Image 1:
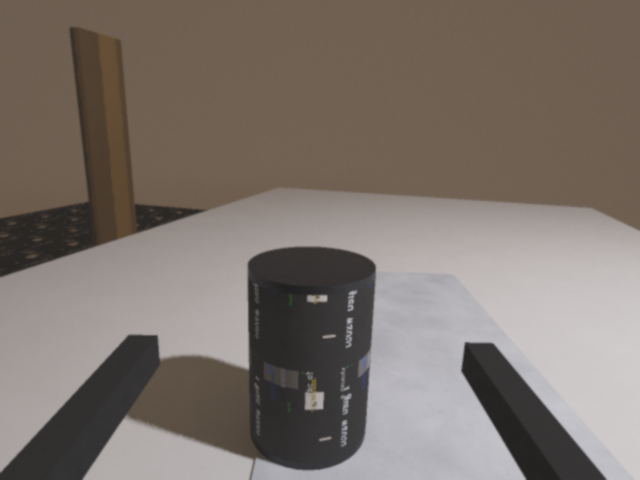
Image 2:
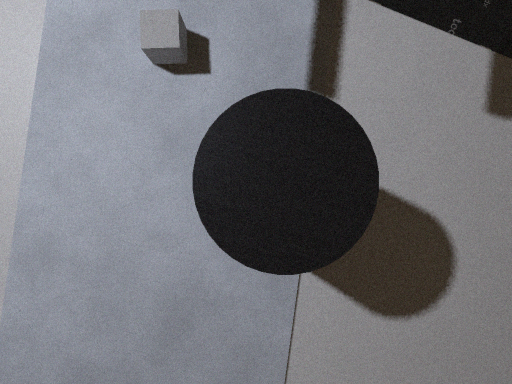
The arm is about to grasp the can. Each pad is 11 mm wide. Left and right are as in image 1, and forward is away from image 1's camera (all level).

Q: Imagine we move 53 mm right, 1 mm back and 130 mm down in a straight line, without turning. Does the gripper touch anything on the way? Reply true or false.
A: true
